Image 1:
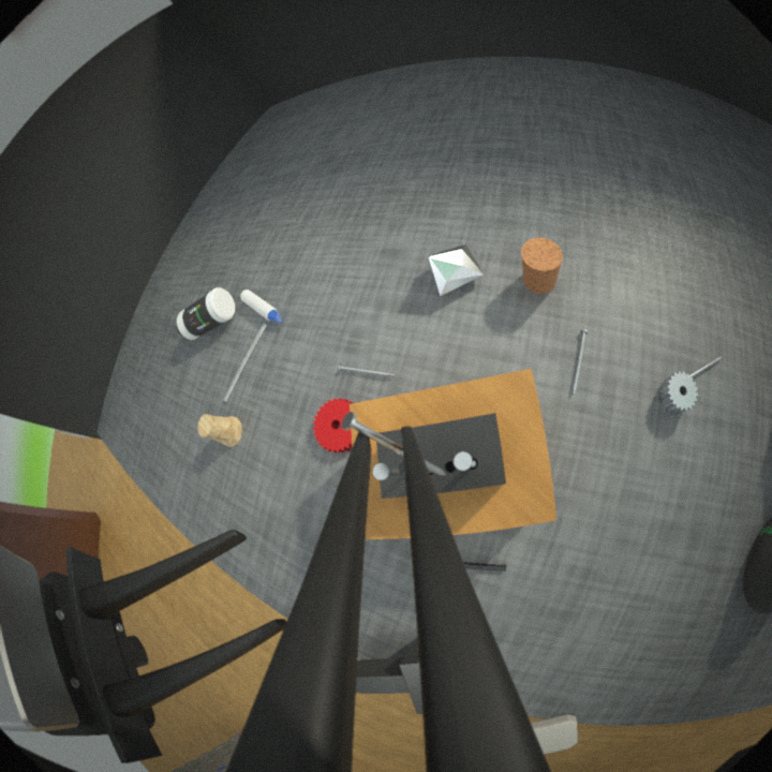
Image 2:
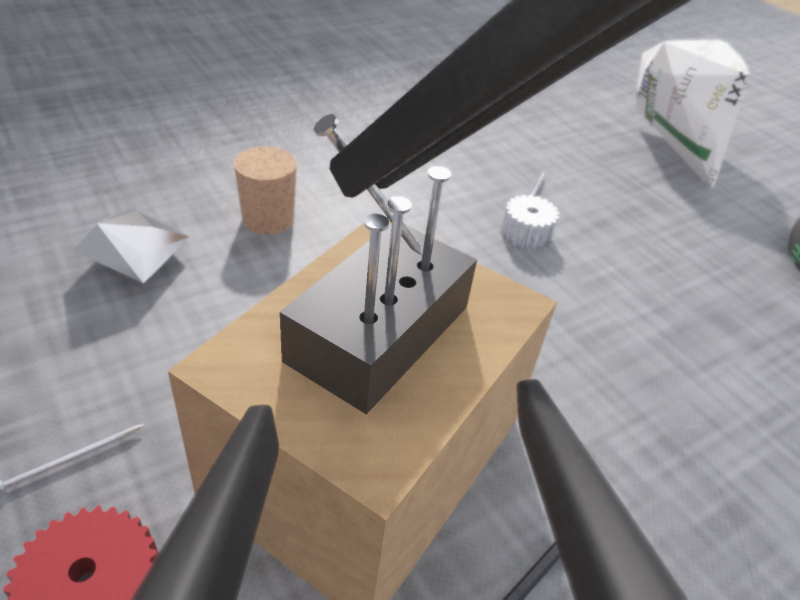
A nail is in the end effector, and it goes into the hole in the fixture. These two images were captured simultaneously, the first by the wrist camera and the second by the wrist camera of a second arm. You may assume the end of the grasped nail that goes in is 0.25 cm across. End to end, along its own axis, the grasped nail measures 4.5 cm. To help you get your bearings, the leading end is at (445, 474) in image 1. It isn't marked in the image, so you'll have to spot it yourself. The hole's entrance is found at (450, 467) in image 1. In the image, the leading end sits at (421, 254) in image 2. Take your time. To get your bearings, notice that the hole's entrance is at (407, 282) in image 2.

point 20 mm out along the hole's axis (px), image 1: (440, 465)
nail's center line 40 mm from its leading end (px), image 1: (361, 428)
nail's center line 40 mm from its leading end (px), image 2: (338, 142)
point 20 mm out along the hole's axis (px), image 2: (415, 221)
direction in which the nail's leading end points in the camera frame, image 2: [0.47, 0.55, 0.69]
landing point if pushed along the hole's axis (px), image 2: (416, 287)
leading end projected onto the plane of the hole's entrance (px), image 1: (450, 474)

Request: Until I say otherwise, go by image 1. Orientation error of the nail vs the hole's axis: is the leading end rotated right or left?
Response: right

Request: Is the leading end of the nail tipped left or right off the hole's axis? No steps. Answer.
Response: right

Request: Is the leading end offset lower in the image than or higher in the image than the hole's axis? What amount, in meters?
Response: lower, 0.003 m

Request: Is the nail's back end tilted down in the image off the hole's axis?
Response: no

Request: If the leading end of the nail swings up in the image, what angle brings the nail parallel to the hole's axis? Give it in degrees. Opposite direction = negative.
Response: 19.7
